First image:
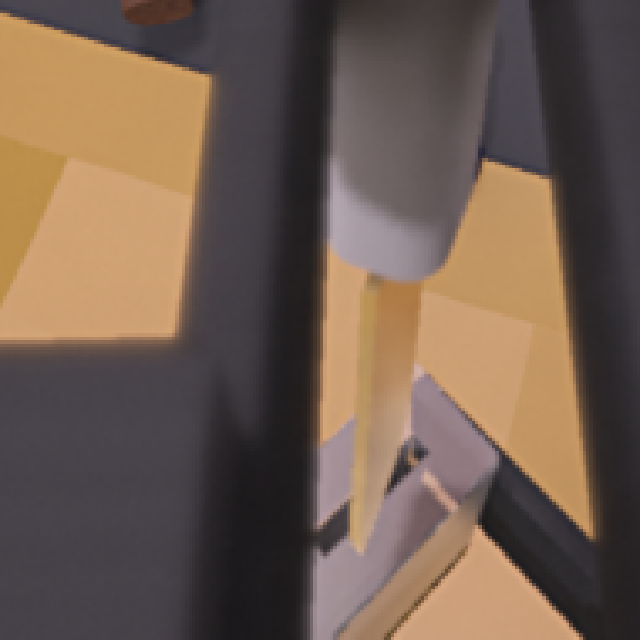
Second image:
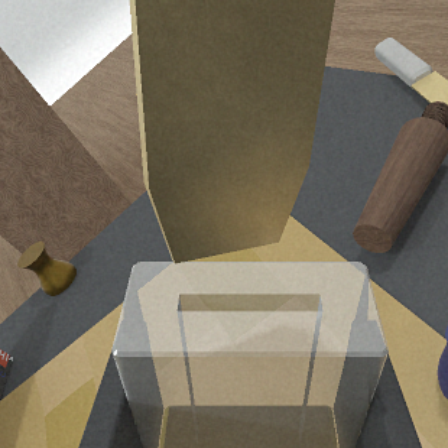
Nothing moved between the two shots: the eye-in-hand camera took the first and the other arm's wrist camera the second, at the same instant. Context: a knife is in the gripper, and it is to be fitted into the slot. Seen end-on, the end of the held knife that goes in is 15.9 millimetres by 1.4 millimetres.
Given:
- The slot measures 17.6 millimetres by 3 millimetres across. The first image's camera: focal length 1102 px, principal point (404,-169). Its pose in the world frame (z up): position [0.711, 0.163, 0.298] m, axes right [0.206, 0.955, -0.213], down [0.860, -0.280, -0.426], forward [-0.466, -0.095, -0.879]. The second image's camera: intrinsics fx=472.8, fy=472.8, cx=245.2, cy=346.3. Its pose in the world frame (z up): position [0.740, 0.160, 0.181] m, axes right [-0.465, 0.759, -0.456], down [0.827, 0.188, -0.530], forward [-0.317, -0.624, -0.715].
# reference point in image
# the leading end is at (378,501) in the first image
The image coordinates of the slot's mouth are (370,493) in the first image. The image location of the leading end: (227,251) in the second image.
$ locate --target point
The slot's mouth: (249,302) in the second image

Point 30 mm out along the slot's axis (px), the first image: (385,398)
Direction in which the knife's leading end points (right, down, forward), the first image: [-0.05, 0.82, 0.57]
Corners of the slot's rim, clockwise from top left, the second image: (179,294), (320,294), (322,311), (177,311)
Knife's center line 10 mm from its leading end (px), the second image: (232,151)
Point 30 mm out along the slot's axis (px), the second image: (252,11)
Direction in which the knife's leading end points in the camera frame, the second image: [-0.07, 0.74, 0.67]
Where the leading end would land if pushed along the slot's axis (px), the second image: (230,321)
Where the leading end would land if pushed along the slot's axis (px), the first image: (374,529)

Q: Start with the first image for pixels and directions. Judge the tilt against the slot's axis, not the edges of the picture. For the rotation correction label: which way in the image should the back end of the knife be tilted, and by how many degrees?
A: Right, 2°

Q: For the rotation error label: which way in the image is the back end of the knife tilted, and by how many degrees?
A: Left, 2°

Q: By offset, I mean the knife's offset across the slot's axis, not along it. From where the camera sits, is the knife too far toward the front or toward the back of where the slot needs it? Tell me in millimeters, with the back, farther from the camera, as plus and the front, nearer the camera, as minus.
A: -3.8 mm

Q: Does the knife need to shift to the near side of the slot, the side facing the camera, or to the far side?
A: far

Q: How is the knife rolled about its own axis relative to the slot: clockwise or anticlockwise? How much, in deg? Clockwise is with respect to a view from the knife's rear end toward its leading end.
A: 27 degrees anticlockwise

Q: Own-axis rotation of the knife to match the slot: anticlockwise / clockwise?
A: Clockwise

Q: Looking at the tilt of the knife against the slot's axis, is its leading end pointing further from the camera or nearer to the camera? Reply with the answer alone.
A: Nearer

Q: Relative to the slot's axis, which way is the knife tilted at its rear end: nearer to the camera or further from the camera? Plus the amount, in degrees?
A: 7 degrees further
